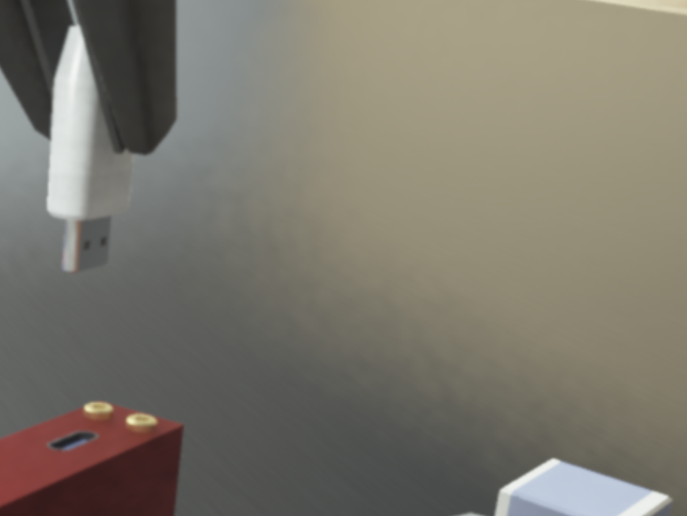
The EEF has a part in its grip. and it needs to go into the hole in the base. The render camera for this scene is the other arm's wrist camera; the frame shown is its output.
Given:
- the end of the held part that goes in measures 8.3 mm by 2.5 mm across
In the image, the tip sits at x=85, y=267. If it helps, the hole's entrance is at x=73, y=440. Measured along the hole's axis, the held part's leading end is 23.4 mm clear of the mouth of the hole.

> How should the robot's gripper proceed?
It's lined up and straight, so guide it straight in.
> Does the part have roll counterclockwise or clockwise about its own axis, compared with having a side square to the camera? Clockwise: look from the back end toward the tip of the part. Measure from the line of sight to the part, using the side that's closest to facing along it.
clockwise
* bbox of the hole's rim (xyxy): [49, 432, 95, 449]
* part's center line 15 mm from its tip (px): x=93, y=146
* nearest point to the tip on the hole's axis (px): x=85, y=267
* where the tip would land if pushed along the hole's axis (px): x=72, y=441
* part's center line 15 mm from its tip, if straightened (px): x=93, y=146
